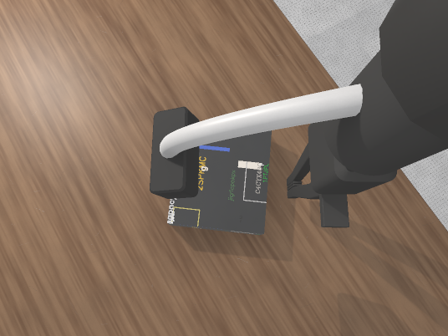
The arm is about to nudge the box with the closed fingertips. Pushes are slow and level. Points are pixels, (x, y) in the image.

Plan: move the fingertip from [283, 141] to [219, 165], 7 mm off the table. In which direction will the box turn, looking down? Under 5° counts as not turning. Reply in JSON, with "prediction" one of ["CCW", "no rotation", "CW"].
{"prediction": "CCW"}
